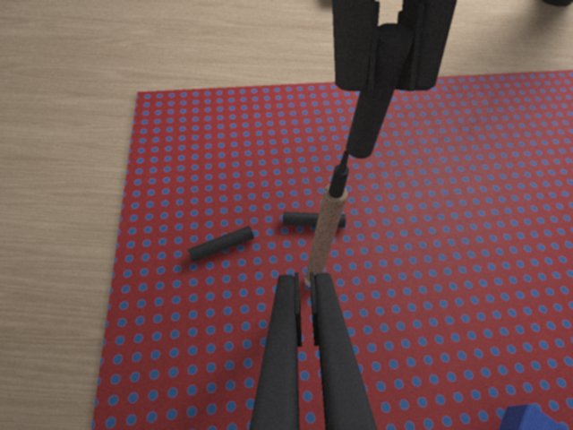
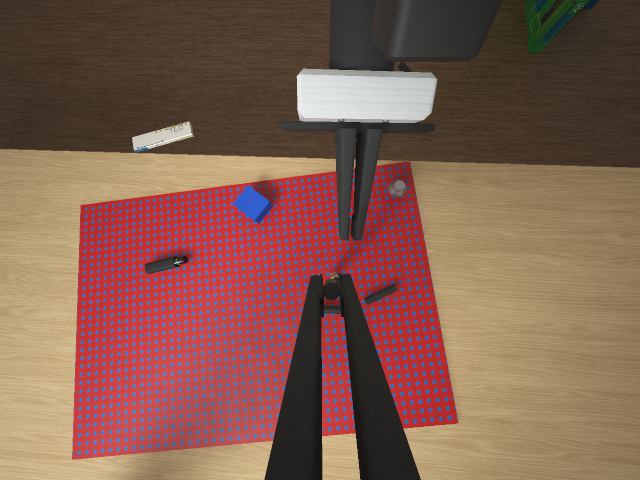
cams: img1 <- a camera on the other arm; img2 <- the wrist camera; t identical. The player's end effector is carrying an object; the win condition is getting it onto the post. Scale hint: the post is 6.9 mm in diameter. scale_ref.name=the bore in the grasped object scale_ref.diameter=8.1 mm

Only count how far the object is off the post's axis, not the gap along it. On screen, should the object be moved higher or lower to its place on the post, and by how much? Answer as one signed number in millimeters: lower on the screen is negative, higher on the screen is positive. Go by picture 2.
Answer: +1.8 mm
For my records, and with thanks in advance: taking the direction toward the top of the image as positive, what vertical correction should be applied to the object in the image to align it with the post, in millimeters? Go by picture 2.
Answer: +1.8 mm
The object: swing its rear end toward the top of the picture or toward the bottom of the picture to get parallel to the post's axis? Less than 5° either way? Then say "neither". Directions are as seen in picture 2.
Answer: neither
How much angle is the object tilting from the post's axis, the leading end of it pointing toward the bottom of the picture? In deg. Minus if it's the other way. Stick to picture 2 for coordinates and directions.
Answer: 0
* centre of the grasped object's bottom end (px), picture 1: (359, 148)
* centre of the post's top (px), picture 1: (346, 152)
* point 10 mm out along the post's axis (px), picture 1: (351, 134)
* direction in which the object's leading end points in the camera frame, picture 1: [-0.04, 0.52, 0.85]
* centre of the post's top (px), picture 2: (337, 282)
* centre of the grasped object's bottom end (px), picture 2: (330, 284)
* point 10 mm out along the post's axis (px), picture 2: (337, 283)
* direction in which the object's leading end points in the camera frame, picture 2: [0.05, 0.13, 0.99]
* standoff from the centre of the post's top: 0.1 mm
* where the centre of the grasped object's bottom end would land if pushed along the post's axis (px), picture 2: (330, 284)
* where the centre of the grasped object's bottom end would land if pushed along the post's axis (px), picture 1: (359, 149)
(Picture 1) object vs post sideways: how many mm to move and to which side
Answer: 4.3 mm, left
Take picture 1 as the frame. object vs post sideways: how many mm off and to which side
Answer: 4.3 mm, right
